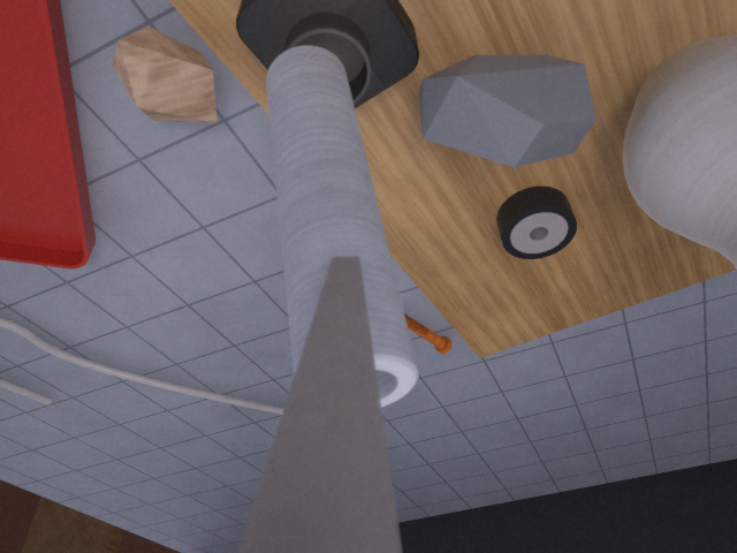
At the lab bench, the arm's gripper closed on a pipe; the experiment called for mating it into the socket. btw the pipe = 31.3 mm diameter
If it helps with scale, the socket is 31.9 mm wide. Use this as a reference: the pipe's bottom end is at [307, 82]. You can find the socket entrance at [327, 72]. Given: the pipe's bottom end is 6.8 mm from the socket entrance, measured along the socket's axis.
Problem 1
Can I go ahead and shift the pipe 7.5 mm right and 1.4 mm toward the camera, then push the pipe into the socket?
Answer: No. Swing the pipe's tail end 8 deg left and 4 deg toward the camera, pivoting on its tip. Then make that move, and guide it straight in.
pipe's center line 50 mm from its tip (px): [321, 170]
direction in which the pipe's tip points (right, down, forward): [-0.16, -0.79, 0.59]
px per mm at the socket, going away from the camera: 2.4
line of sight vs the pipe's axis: 34 deg
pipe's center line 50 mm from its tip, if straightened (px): [300, 161]
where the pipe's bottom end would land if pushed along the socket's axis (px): [307, 74]
